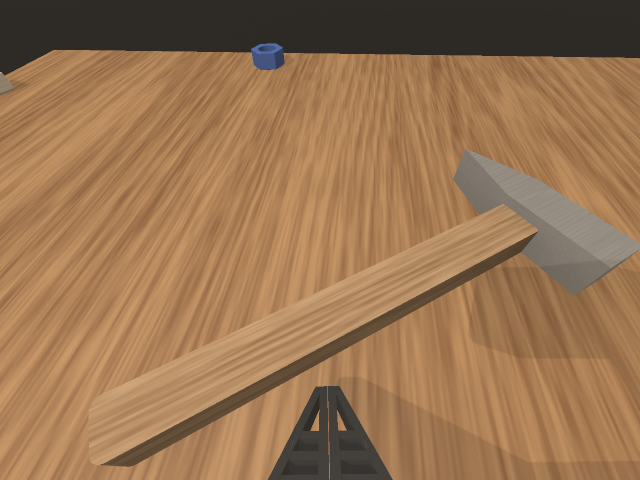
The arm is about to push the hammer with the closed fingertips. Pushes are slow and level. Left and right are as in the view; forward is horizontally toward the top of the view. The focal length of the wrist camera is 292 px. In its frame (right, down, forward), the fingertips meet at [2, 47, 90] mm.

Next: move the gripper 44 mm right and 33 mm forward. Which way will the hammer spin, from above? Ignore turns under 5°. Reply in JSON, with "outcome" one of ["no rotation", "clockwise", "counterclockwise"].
{"outcome": "no rotation"}

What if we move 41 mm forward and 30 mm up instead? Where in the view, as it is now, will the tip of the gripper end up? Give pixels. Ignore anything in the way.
[325, 228]
